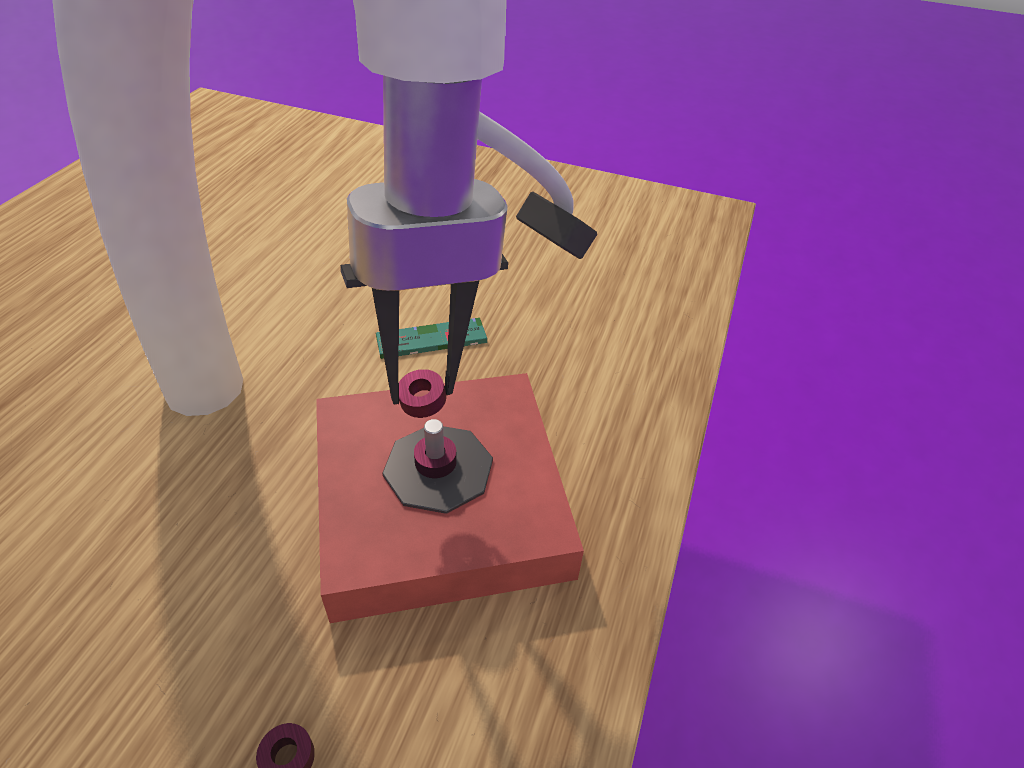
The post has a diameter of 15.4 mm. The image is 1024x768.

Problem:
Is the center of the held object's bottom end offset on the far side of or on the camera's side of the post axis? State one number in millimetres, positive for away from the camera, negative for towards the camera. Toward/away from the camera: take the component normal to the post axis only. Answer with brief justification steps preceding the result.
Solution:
Leading end at (423, 399), post at (433, 425)
Gap along the axis ≈ 36.2 mm
Pushed straight on, it lands at (425, 430)
Its miss has a component of 4.3 px towards the camera
Scale that way ≈ 0.95 px/mm
Offset = 4.3 / 0.95 = 4.5 mm
Answer: -4.5

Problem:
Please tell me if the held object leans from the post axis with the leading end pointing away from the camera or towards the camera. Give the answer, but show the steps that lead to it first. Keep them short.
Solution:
If it were straight, the held object would be seen about 44° from end-on
It's seen about 39° from end-on
Its top leans 44 - 39 = 5° towards the camera, so its leading end points away from the camera
Answer: away
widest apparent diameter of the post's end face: 17 px
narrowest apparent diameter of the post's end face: 13 px
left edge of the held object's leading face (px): (400, 402)
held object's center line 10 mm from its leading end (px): (421, 391)
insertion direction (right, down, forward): [-0.04, 0.70, 0.71]
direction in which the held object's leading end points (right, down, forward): [0.07, 0.62, 0.78]
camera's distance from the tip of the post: 56.4 cm
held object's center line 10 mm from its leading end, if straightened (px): (422, 390)
